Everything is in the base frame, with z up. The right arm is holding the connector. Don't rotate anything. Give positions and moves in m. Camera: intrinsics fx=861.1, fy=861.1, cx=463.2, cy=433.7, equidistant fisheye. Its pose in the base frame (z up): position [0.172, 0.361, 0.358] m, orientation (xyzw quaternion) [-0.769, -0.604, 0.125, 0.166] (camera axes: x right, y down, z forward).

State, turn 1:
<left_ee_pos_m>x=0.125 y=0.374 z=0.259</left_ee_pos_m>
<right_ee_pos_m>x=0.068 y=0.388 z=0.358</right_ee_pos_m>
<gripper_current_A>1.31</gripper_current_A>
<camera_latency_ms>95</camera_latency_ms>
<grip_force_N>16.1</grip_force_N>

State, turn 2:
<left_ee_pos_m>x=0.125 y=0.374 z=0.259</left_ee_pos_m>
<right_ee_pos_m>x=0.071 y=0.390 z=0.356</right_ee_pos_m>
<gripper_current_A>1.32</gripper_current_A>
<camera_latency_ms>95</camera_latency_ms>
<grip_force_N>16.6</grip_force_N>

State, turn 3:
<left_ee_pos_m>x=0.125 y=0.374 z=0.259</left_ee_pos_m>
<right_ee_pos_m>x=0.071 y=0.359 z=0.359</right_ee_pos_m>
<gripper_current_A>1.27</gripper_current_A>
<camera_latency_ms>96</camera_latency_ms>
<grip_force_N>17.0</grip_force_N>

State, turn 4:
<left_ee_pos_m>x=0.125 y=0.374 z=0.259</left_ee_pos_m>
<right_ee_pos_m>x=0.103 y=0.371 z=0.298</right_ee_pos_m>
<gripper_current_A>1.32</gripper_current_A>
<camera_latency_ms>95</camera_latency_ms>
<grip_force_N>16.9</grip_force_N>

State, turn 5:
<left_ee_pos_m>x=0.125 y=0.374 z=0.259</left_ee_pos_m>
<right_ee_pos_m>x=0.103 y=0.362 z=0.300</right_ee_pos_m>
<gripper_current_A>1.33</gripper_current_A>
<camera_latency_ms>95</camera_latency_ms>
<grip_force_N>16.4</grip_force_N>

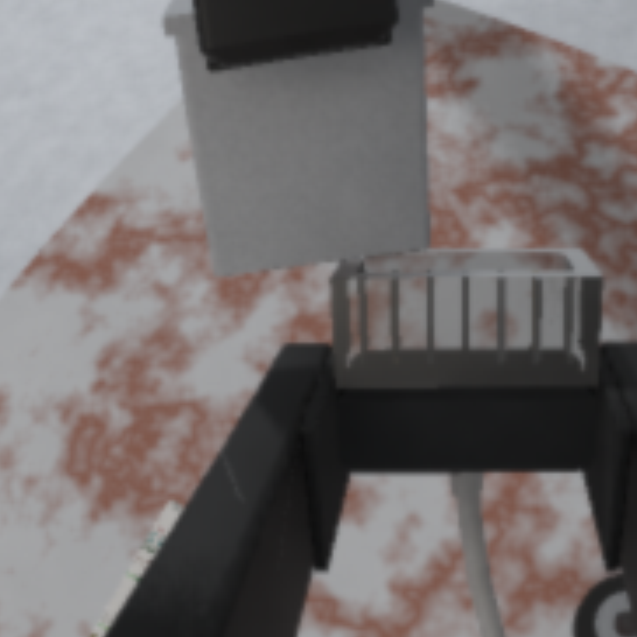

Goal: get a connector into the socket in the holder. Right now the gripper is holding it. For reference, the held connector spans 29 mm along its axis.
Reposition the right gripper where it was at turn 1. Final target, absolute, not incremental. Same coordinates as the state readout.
x=0.068 y=0.388 z=0.358
